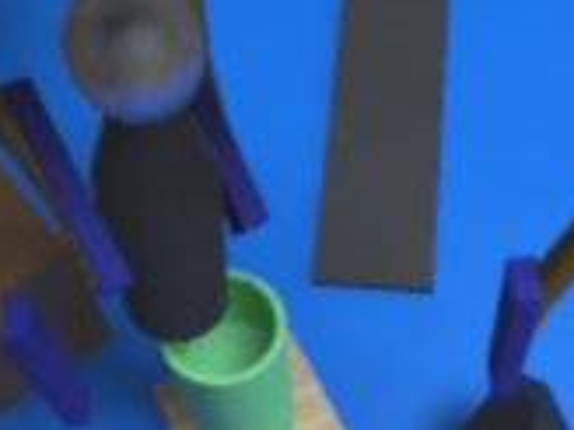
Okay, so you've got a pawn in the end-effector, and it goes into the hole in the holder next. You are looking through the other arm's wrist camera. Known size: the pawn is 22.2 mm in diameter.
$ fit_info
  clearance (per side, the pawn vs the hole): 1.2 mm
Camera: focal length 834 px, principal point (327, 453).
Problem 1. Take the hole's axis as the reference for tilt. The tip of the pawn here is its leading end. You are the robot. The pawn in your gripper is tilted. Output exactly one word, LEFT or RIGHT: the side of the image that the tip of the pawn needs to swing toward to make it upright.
RIGHT
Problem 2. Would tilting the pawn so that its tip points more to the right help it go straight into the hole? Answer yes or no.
yes
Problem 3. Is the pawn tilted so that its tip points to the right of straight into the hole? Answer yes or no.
no
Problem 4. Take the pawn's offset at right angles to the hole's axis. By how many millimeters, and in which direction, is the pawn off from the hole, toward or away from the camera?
5.8 mm away from the camera
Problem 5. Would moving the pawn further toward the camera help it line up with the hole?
Yes
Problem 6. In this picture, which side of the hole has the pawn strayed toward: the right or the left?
It has strayed toward the left.
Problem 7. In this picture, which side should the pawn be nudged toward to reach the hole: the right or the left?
It should be nudged toward the right.
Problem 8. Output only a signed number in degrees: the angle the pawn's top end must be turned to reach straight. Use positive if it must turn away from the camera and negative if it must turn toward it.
-3
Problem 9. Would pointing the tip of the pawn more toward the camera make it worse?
Yes
